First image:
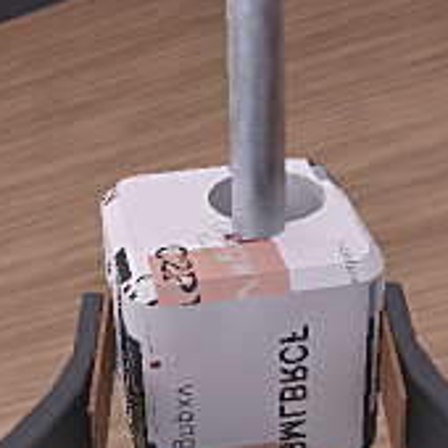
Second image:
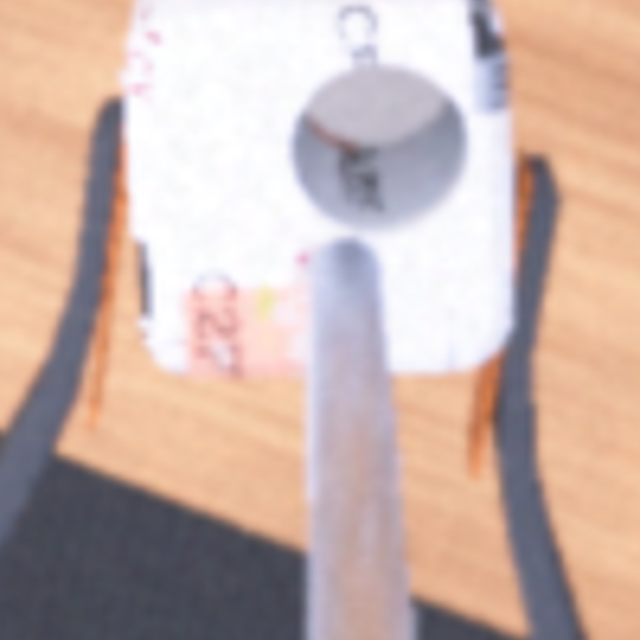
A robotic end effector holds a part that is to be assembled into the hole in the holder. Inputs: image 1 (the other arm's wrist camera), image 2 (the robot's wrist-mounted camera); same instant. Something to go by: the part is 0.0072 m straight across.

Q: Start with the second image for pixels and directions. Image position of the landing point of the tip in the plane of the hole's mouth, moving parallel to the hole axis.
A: [344, 267]
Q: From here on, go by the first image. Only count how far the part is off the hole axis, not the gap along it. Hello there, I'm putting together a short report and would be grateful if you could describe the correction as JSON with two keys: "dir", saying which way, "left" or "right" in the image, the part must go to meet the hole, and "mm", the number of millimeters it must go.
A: {"dir": "right", "mm": 1.1}
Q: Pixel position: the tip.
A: [259, 225]
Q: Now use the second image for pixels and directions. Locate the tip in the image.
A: [345, 273]
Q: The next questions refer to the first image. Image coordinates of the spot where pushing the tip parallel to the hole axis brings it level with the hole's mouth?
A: [259, 236]
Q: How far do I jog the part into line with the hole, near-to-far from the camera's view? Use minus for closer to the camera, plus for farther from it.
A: +12.0 mm
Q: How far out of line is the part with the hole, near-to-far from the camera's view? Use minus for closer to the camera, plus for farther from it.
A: -12.0 mm
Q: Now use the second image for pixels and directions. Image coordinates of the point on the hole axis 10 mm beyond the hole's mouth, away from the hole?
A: [382, 181]
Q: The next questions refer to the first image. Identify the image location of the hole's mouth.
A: [266, 196]
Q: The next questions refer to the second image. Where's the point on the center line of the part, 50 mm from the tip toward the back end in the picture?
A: [354, 482]
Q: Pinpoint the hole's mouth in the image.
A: [380, 149]
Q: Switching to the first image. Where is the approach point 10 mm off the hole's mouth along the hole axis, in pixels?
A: [266, 132]
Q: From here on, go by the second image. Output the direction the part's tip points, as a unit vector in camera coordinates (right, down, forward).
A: [-0.01, -0.48, 0.88]
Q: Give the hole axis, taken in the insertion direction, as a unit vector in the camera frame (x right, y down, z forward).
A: [-0.01, -0.48, 0.88]
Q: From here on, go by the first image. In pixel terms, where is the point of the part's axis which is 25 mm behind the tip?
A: [256, 50]
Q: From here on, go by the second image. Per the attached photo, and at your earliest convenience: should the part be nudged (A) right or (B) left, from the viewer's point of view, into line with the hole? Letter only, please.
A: A
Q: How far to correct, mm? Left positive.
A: -4.0 mm
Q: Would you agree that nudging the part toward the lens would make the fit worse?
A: No
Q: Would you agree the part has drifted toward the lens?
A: No
